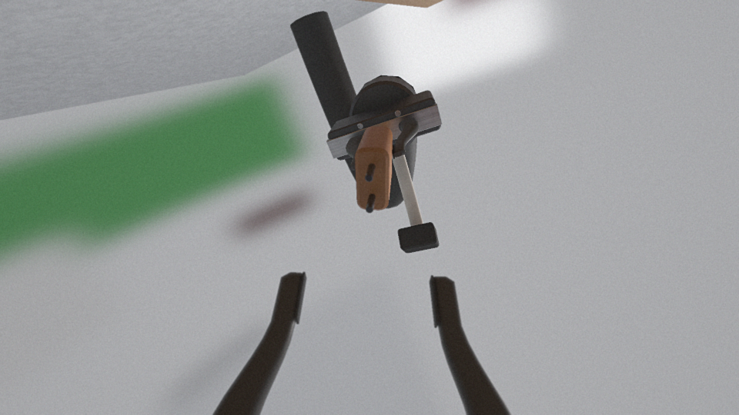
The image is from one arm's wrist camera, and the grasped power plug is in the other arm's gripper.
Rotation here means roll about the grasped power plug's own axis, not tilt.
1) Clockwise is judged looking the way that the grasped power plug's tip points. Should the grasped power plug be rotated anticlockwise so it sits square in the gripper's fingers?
no
